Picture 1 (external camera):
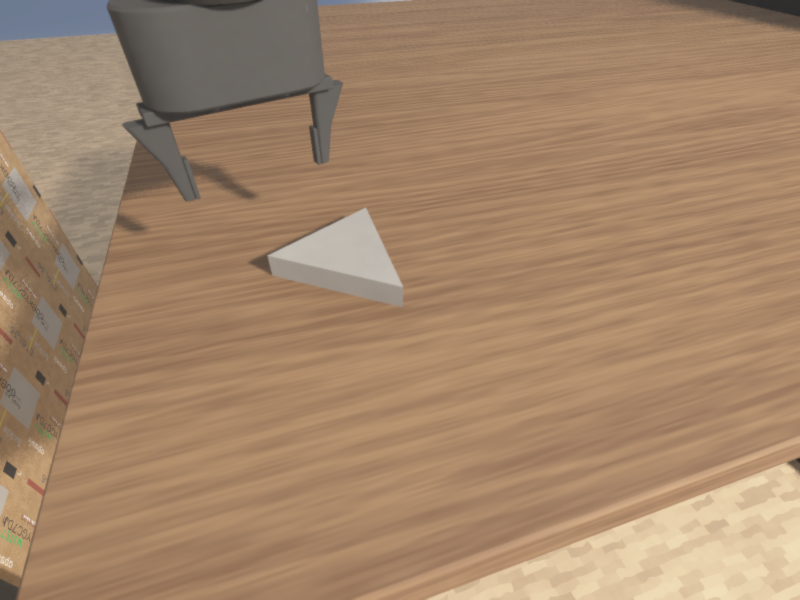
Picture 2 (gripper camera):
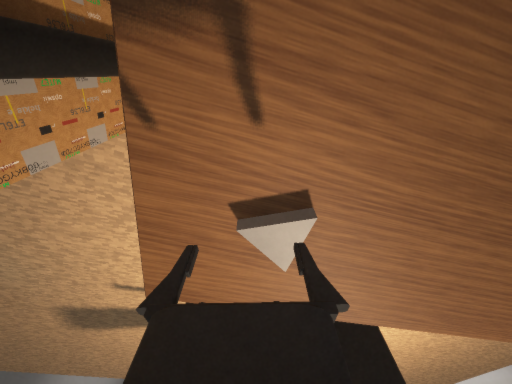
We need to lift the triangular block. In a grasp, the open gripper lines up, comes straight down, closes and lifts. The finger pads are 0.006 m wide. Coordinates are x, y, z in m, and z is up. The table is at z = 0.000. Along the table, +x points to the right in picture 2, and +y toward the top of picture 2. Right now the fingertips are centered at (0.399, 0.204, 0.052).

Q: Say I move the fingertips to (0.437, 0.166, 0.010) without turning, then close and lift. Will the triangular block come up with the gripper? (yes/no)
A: no
